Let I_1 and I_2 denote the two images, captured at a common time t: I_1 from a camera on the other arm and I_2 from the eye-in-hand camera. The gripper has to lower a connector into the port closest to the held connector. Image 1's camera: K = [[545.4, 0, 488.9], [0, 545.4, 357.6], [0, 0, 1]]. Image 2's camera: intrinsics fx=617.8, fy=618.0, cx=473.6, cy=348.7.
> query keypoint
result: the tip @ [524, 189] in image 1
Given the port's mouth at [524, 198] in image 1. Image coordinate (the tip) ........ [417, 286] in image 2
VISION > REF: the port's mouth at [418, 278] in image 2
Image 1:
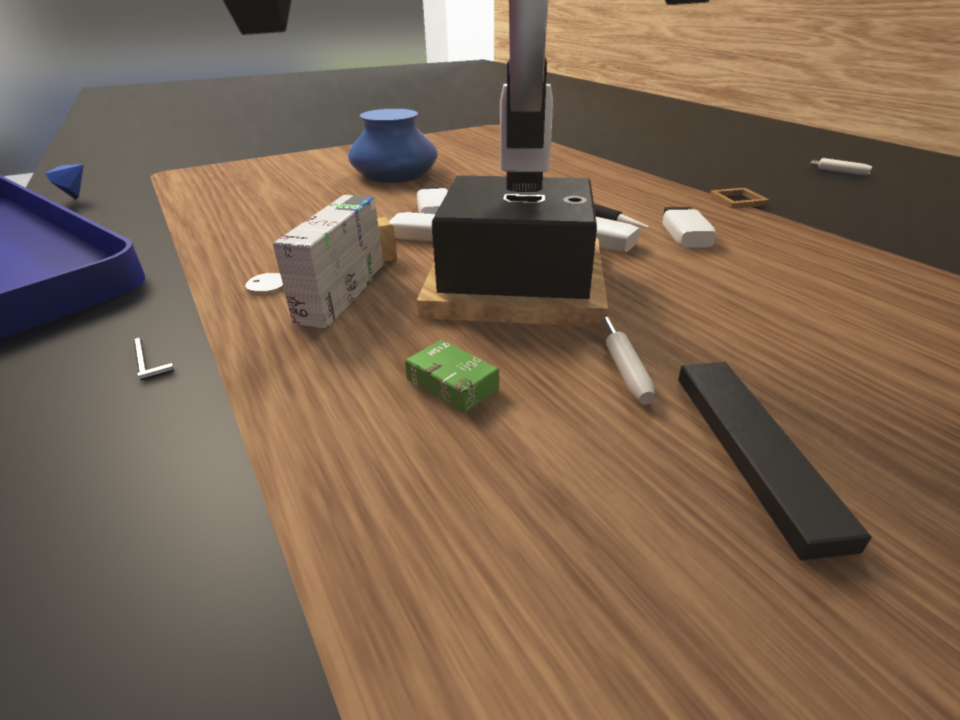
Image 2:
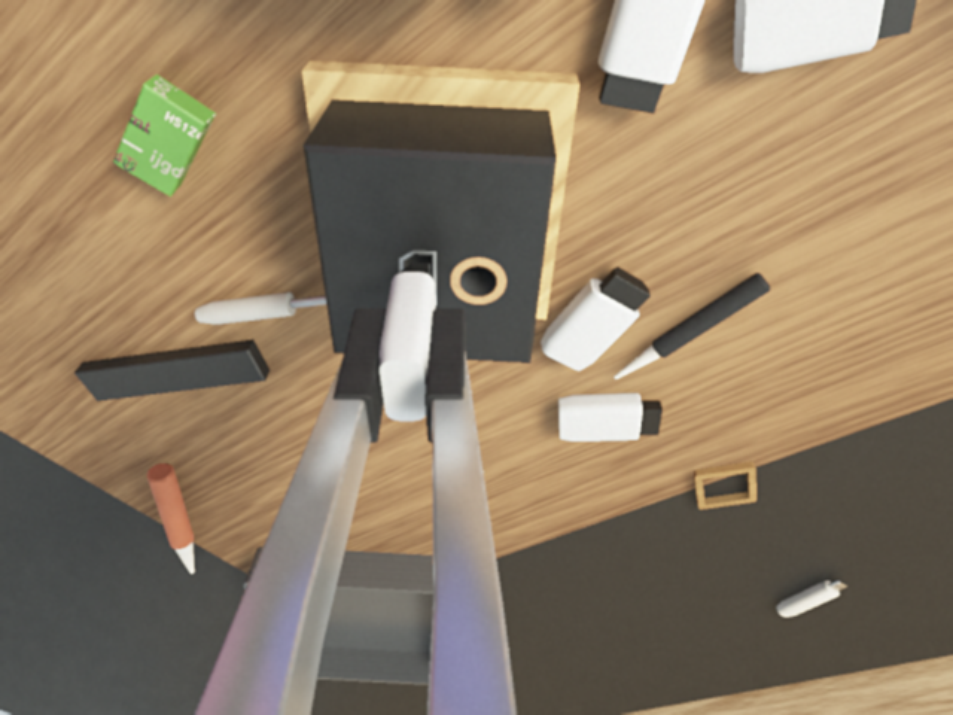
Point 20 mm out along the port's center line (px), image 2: [410, 318]
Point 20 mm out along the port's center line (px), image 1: [525, 156]
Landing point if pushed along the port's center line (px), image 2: [418, 278]
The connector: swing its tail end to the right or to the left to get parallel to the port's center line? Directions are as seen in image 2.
Left
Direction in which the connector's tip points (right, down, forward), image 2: [0.00, -0.65, 0.76]
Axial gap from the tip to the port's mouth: 4.4 mm
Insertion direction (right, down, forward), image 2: [0.04, -0.65, 0.76]
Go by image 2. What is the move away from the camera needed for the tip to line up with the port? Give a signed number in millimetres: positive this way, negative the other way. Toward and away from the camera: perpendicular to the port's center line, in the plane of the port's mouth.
0.0
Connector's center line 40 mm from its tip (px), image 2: [405, 377]
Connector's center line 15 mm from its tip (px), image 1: [525, 156]
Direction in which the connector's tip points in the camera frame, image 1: [0.01, 0.84, 0.54]
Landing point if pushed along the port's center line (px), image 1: [524, 198]
